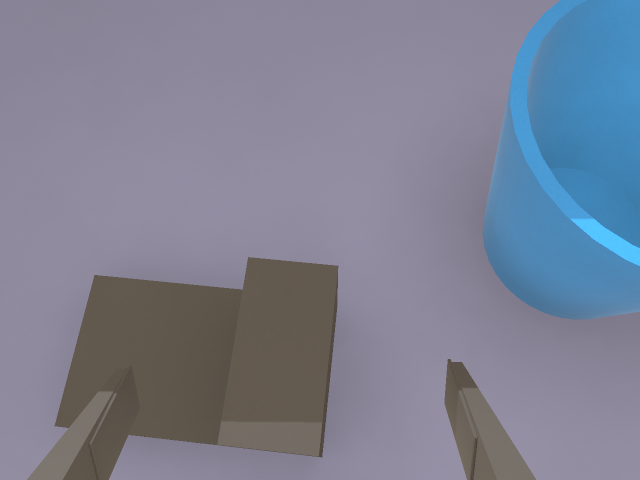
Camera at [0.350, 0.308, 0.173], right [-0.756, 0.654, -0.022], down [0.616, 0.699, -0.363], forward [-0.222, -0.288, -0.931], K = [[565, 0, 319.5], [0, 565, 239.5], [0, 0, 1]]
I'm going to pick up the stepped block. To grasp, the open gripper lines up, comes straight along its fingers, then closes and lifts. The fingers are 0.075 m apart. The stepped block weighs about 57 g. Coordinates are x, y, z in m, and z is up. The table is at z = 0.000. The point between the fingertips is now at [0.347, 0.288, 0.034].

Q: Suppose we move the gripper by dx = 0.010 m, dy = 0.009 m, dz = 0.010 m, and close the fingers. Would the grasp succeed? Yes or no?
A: No

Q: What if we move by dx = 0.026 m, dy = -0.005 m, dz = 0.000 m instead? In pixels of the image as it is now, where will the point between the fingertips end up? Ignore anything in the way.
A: [193, 441]

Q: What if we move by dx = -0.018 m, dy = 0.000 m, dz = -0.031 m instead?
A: [344, 356]

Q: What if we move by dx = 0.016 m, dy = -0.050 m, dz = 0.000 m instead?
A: [120, 276]

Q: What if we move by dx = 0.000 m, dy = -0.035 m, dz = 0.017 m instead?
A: [189, 259]

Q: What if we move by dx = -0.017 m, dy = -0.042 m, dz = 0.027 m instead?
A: [218, 174]

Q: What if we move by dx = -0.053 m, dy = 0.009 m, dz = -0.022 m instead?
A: [452, 297]
